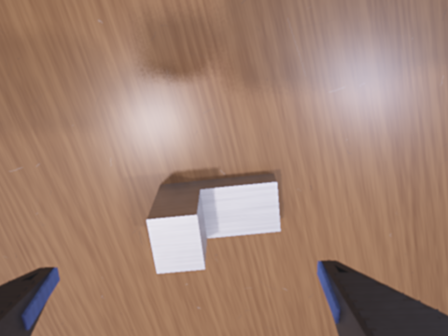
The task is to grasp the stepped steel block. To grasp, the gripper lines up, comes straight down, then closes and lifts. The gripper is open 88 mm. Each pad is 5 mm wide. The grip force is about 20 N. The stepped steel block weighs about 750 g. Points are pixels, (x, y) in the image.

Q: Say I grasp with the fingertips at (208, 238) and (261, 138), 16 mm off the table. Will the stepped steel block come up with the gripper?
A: No
